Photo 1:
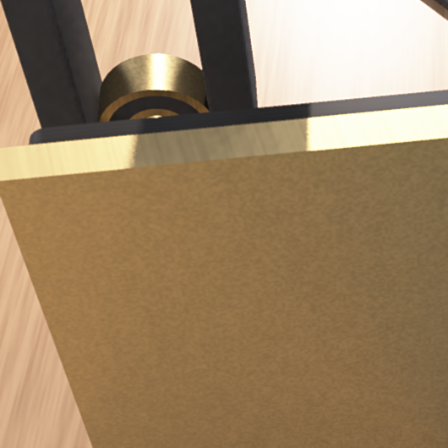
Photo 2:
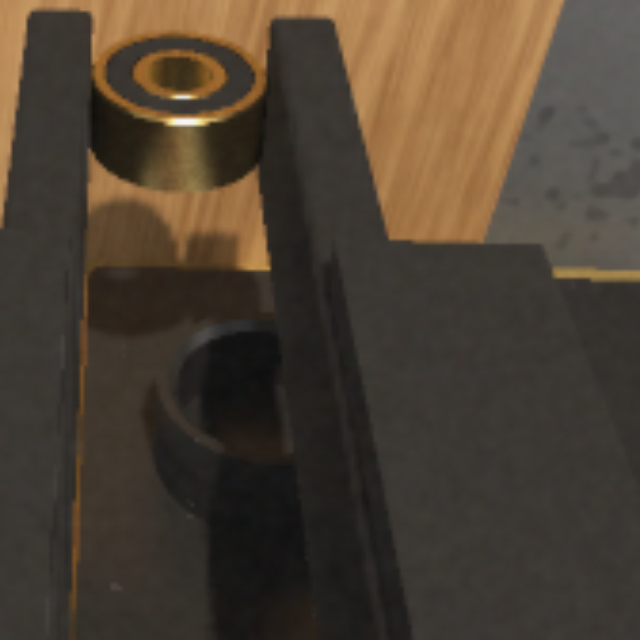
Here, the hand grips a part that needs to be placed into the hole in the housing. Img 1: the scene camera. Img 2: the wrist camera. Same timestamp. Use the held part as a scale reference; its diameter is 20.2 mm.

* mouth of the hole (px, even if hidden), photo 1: [223, 216]
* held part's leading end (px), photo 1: [157, 132]
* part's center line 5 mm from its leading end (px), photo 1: [157, 112]
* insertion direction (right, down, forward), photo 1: [0.12, 0.73, -0.67]
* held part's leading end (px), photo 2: [176, 141]
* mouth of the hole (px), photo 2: [264, 382]
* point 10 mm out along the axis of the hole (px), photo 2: [270, 317]
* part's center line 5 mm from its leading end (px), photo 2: [177, 105]
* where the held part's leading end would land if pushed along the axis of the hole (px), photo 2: [165, 333]
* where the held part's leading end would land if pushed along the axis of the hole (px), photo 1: [156, 258]

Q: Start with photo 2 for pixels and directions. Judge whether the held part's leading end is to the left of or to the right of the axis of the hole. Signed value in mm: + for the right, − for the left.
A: -12.4

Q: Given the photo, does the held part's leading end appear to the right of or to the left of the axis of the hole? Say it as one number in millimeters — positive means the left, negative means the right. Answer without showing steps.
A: +12.4

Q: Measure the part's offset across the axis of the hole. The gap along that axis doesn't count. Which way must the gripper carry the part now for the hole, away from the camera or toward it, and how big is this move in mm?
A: Toward the camera, 7.1 mm.

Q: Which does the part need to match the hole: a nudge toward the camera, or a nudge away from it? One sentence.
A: It needs a nudge toward the camera.
